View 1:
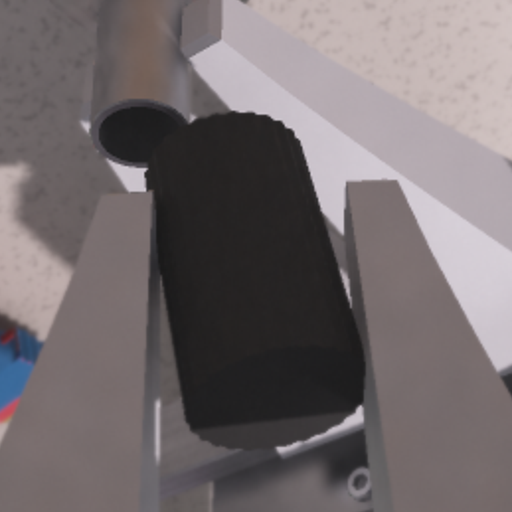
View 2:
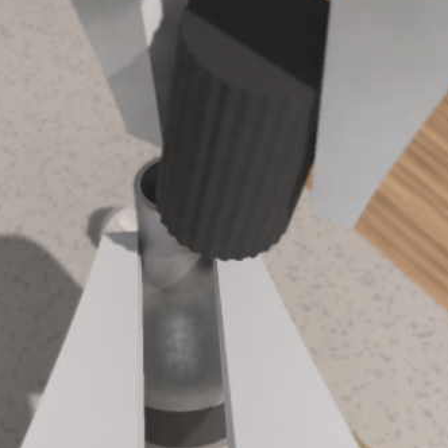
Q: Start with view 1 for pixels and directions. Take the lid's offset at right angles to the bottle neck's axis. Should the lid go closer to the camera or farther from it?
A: Closer

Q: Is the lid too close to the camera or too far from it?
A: Too far

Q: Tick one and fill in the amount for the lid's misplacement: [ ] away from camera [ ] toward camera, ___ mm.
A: Away from camera, 1.4 mm

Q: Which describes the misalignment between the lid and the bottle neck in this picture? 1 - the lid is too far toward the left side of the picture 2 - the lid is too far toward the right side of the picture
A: 2

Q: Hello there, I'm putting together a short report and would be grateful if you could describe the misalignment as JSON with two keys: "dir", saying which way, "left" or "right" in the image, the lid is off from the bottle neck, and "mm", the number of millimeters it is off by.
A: {"dir": "right", "mm": 8.9}

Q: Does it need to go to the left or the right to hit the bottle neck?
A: left

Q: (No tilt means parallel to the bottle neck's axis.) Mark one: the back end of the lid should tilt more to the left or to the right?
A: left

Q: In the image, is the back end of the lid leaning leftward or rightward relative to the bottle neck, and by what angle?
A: Rightward, 9°
